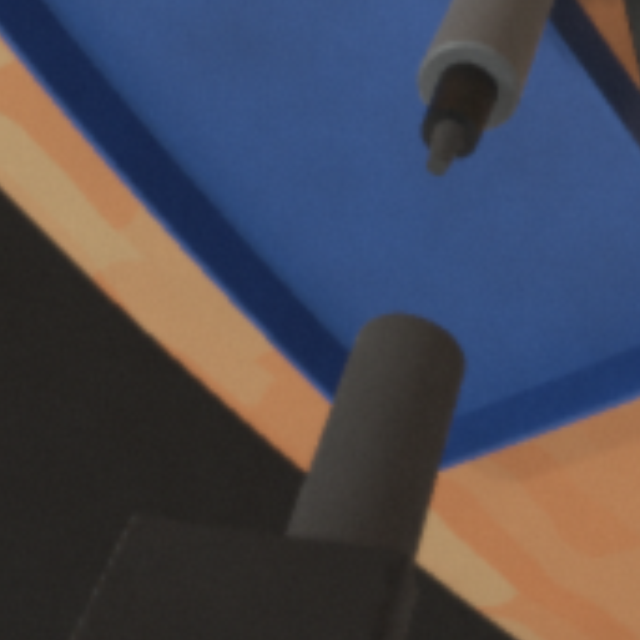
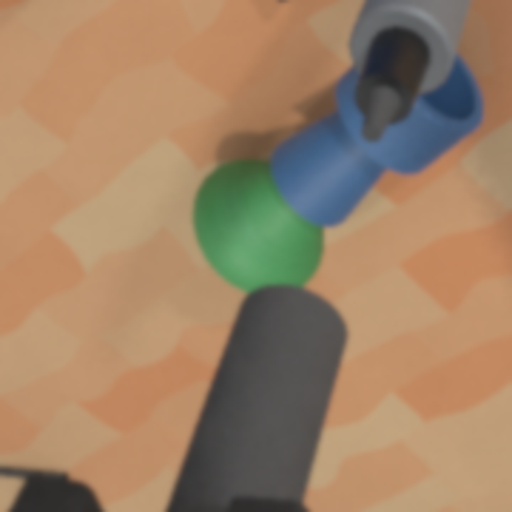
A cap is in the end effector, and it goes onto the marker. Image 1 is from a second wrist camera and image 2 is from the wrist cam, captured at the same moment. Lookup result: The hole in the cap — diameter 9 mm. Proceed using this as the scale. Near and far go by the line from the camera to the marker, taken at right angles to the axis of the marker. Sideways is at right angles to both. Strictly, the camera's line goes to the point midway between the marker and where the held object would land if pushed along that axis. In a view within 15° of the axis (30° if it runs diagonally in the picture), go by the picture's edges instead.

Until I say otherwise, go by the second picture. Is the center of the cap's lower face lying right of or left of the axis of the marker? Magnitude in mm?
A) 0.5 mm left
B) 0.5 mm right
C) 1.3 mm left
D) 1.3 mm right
C

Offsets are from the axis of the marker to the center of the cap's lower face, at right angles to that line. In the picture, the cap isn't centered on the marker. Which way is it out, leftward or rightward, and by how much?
Leftward, 1.3 mm

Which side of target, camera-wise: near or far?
Far.

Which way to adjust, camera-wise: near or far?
Near.
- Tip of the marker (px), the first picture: (436, 167)
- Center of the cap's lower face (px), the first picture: (411, 353)
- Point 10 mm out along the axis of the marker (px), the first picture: (415, 222)
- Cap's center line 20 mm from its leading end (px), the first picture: (360, 516)
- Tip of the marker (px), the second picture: (371, 134)
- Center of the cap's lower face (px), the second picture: (293, 323)
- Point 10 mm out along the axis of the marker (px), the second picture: (352, 190)
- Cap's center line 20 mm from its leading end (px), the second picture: (241, 487)
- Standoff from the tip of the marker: 26.6 mm
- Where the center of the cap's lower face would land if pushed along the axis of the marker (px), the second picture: (351, 156)
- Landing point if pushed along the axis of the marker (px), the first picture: (466, 189)
